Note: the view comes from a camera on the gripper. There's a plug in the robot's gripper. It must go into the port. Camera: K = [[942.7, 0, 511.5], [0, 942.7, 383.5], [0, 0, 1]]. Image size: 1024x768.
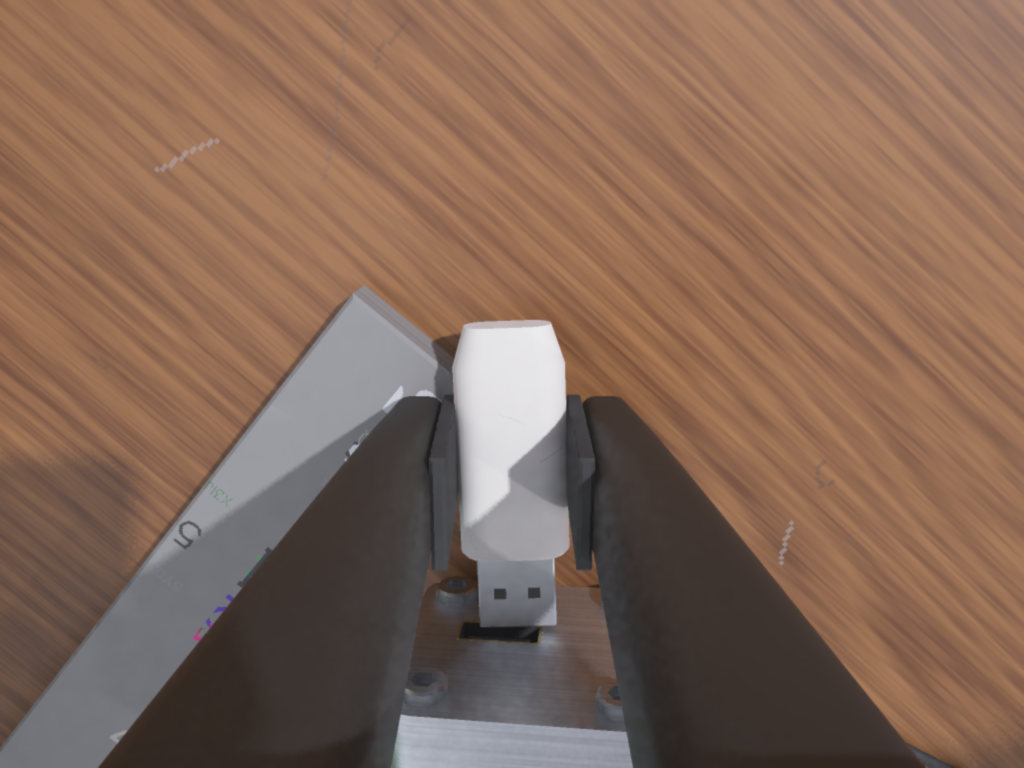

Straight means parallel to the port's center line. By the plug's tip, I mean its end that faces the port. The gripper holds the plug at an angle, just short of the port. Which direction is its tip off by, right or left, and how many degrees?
Right, 2 degrees
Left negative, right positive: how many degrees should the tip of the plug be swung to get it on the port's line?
-2°
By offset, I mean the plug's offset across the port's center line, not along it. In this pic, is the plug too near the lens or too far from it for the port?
Too far
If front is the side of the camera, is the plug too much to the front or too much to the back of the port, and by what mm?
Too much to the back, 3 mm.
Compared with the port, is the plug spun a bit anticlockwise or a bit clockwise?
anticlockwise
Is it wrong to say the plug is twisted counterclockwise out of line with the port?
No
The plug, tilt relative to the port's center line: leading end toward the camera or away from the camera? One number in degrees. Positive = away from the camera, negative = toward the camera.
-5
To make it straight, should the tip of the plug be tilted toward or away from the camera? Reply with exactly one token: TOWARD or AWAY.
AWAY
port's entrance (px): (499, 632)
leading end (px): (518, 620)
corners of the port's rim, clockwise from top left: (463, 622), (540, 626), (537, 643), (458, 638)
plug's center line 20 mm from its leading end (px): (513, 500)
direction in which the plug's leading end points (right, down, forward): [0.04, 0.98, 0.21]
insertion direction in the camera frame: [0.00, 0.96, 0.29]
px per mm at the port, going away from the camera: 3.5
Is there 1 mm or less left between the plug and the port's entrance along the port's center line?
yes
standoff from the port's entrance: 1 mm
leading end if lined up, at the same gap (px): (499, 629)
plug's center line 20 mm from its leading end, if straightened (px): (518, 504)
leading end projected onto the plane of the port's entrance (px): (518, 623)
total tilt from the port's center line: 5°
